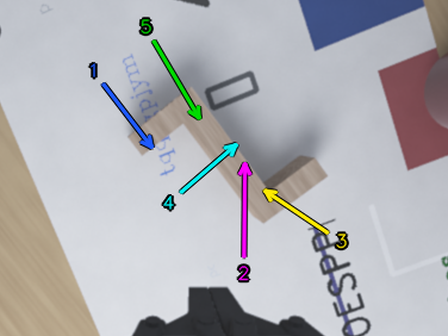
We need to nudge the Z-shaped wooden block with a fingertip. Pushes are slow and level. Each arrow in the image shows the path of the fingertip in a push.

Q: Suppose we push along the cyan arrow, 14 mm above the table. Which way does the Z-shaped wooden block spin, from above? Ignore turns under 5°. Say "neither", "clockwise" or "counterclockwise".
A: neither
